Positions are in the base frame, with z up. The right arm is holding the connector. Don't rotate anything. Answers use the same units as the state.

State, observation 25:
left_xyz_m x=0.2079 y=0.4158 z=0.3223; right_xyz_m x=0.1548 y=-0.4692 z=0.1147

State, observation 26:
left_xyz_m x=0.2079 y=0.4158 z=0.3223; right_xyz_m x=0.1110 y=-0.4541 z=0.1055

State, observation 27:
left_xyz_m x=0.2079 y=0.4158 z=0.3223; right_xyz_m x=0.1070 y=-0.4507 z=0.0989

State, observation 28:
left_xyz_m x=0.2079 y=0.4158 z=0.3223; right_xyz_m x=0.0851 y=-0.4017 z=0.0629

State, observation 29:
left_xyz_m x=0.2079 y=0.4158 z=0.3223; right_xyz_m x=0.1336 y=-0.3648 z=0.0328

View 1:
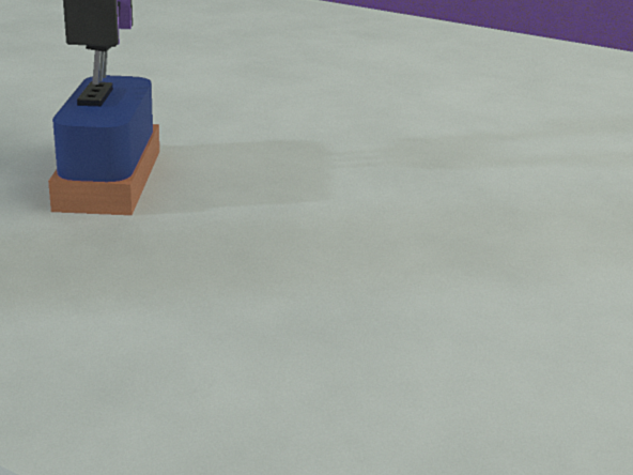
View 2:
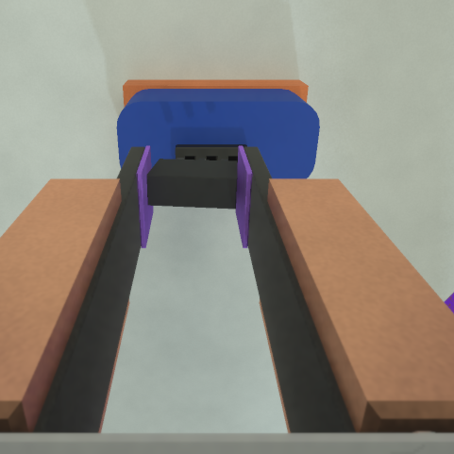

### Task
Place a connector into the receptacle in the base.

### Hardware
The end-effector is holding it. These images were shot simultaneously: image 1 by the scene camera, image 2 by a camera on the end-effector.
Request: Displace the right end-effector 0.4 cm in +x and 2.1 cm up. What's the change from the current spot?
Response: x=0.0040 y=0.0000 z=0.0210

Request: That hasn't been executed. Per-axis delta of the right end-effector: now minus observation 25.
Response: x=-0.0212 y=0.1044 z=-0.0819

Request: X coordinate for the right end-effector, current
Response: 0.1336
